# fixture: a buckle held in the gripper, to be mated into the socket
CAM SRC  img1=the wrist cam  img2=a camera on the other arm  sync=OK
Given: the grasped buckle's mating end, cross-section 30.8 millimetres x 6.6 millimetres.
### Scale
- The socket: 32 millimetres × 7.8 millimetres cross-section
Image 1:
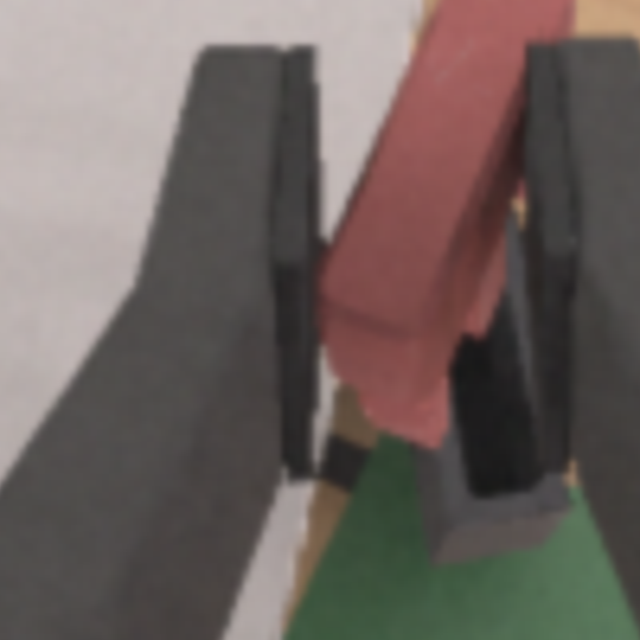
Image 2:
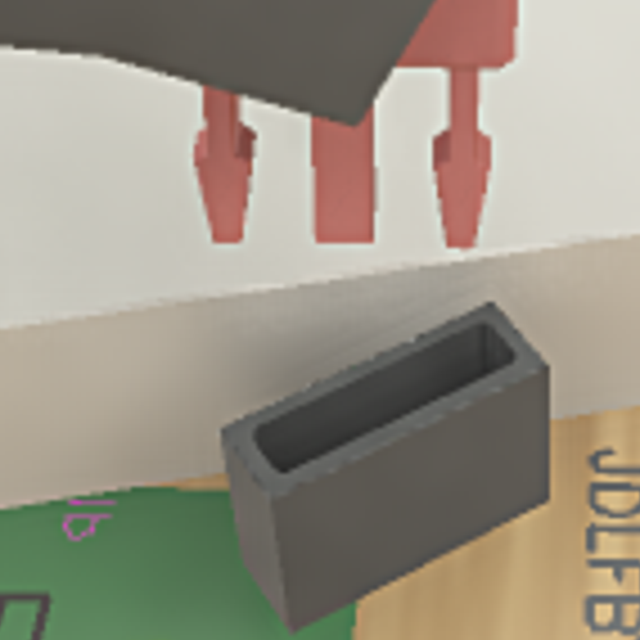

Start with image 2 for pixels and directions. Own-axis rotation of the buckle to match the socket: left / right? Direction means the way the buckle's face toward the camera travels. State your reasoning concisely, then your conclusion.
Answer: Across its leading end, its midline runs from [215, 225] to [474, 230]
Matched to the socket, that would run from [228, 267] to [456, 190]
So it's rolled about 32° left
Answer: Right
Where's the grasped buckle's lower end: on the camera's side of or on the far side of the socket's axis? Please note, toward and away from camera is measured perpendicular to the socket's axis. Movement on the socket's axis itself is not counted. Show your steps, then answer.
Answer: Image 2: leading end at [345, 227], socket at [386, 394]
Image 1: leading end at [461, 296], socket at [479, 337]
Let g be the gap along the axis, d the offset away from image 2's camera, and s the offset to the right in image 2
s ≈ -2.8 mm
In image 2 it looks 18.2 mm out along the axis: 0.65 g + 0.76 d + 0.01 s = 18.2
In image 1 it looks -3.0 mm across the axis (right is positive): -0.99 d - 0.11 s = -3.0
Solving: g = 24.1 mm, d = 3.3 mm
Answer: Far side
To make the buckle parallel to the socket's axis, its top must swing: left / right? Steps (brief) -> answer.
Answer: Leading end at [345, 227]
10 mm back along its center line: [343, 150]
If it were straight, that would be at [338, 159]
The difference has a component of 5.9 px right
At about 9.67 px/mm, that's 5.9 / 9.67 = 0.6 mm
Its top leans asin(0.6 / 10) = 3° that way, so its leading end points left
Answer: Left
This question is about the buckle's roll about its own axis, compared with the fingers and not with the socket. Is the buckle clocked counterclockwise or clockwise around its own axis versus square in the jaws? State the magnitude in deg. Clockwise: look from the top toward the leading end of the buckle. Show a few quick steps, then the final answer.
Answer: Across its leading end, its midline runs from [215, 225] to [474, 230]
Square in the fingers, that would run from [220, 256] to [464, 200]
So it's rolled about 23° clockwise
Answer: 23 degrees clockwise
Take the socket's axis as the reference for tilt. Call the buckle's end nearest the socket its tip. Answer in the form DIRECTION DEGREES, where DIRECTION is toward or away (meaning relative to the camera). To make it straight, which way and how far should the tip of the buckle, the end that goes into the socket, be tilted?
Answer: away 8
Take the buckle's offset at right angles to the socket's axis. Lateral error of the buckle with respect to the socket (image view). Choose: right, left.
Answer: Left
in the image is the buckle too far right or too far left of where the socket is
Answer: too far left
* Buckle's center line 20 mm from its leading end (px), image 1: [455, 216]
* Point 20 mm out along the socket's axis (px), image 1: [499, 289]
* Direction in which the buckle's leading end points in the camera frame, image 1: [-0.04, 0.50, 0.86]
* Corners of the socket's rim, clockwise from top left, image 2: [246, 431], [486, 318], [521, 359], [278, 476]
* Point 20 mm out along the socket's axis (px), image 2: [376, 273]
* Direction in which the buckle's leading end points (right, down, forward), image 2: [-0.05, 0.78, 0.63]
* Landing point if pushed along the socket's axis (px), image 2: [360, 375]
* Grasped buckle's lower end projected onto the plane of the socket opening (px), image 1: [440, 354]
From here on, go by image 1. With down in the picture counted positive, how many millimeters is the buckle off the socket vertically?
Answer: 1.9 mm
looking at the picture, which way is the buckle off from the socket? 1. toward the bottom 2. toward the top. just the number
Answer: 1
